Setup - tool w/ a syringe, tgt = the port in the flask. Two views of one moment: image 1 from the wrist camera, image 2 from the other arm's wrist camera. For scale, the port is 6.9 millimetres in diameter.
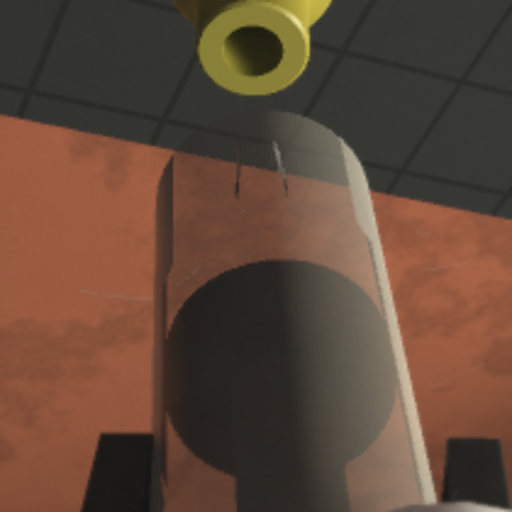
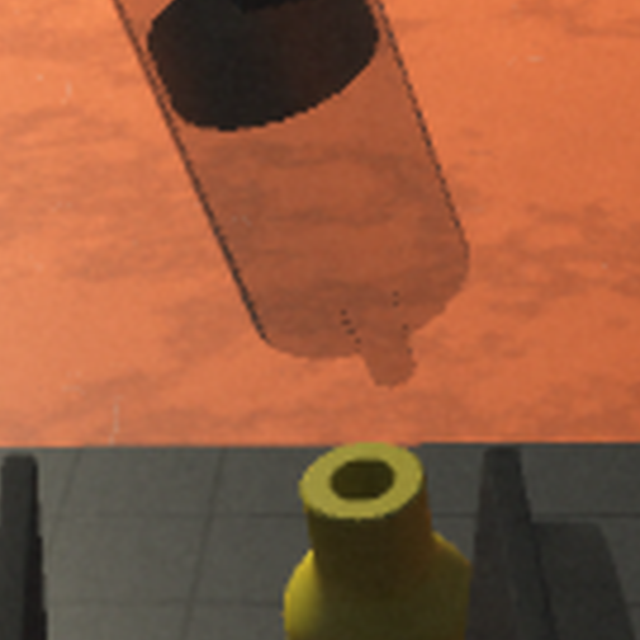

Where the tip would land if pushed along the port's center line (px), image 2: (407, 461)
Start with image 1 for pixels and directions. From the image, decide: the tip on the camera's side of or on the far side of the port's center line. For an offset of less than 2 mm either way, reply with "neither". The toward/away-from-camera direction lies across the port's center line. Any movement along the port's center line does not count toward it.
Far side
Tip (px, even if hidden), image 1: (258, 153)
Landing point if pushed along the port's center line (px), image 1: (257, 88)
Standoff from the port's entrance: 11.8 mm
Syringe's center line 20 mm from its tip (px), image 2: (333, 215)
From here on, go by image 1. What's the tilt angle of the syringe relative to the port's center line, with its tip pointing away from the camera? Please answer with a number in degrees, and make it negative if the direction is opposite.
+10
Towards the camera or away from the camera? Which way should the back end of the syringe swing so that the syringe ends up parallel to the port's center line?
Away
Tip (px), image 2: (394, 372)
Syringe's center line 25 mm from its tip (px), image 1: (270, 277)
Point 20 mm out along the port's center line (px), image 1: (254, 164)
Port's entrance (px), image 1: (252, 51)
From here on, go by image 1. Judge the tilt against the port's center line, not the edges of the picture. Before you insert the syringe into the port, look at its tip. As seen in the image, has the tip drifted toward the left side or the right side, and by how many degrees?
The left side, 2 degrees
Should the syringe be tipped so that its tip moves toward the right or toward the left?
Its tip should move toward the right.
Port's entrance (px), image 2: (362, 479)
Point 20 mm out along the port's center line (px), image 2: (337, 323)
